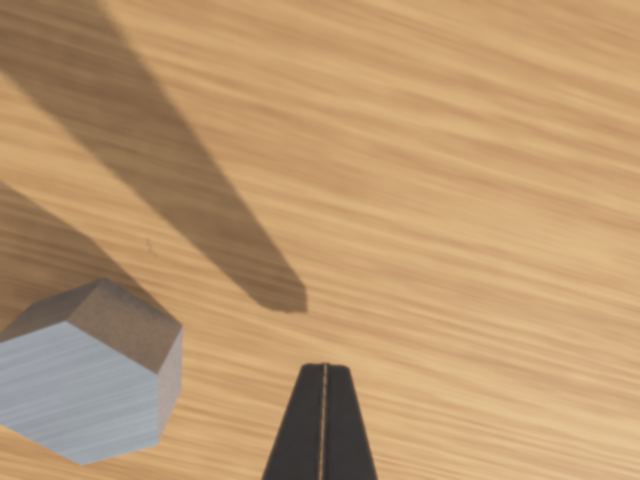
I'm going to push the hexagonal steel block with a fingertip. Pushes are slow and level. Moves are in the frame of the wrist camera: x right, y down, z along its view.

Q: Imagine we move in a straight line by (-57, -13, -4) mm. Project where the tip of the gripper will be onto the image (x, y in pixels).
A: (62, 316)

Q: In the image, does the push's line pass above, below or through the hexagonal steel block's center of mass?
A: Above it

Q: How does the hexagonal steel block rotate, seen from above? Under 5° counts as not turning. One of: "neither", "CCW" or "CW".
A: CCW

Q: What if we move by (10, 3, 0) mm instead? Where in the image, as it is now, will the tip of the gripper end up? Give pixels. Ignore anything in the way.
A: (369, 387)

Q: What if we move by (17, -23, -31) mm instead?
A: (438, 279)

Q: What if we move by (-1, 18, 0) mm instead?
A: (319, 450)
